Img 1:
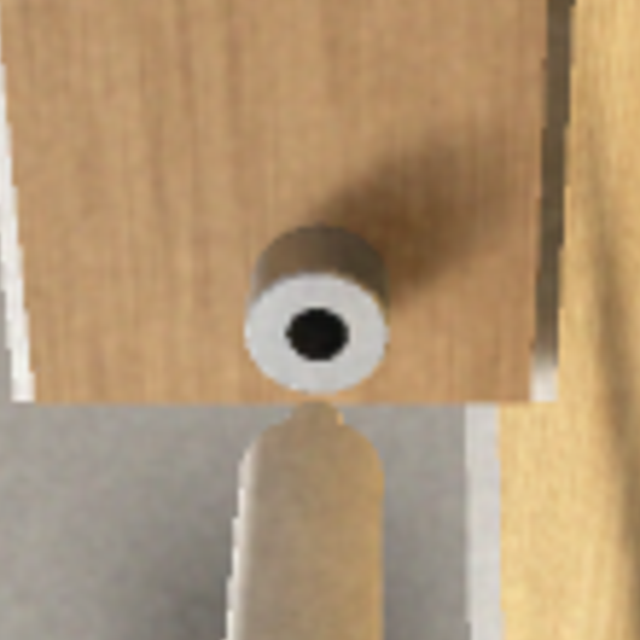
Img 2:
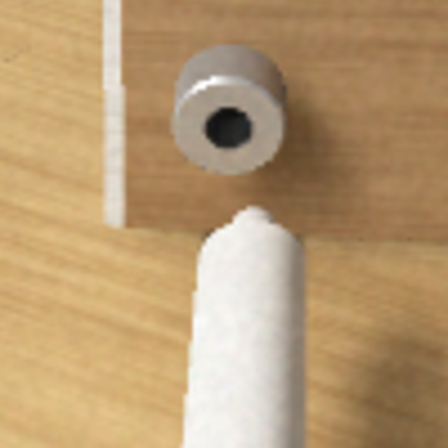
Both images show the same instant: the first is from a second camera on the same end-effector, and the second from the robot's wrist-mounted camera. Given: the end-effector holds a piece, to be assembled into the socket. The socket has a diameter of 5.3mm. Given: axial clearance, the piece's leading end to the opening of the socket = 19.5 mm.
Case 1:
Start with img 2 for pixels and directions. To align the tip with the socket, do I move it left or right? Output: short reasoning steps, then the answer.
Tip at (254, 226), socket at (228, 128)
Gap along the axis ≈ 19.5 mm
Pushed straight in, it lands at (258, 133)
Its miss has a component of 30.0 px right
Scale that way ≈ 8.72 px/mm
Offset = 30.0 / 8.72 = 3.4 mm
Answer: Left

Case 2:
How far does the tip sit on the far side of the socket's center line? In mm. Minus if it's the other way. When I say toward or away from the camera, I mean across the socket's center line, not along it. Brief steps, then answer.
Img 2: tip at (254, 226), socket at (228, 128)
Img 1: tip at (314, 423), socket at (317, 334)
Let g be the gap along the axis, d the offset away from img 2's camera, and s the offset to the right in img 2
s ≈ 3.4 mm
In img 2 it looks 10.1 mm out along the axis: 0.51 g + 0.86 d - 0.01 s = 10.1
In img 1 it looks 0.2 mm across the axis (right is positive): 1.0 d - 0.05 s = 0.2
Solving: g = 19.2 mm, d = 0.4 mm
Answer: 0.4
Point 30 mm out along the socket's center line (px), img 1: (306, 533)
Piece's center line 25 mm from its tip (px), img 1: (304, 612)
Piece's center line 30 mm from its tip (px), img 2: (246, 404)
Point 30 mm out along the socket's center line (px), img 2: (218, 279)
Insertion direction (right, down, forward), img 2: [0.03, -0.56, 0.83]
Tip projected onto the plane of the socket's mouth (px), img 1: (321, 301)
